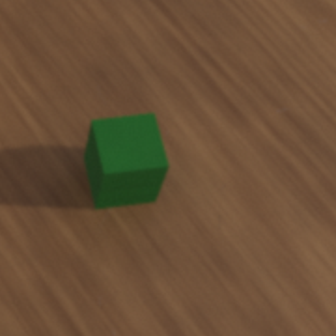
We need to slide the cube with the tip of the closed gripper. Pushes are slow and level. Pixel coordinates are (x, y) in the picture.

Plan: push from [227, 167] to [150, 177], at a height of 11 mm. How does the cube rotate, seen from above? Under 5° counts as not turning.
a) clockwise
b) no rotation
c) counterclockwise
a
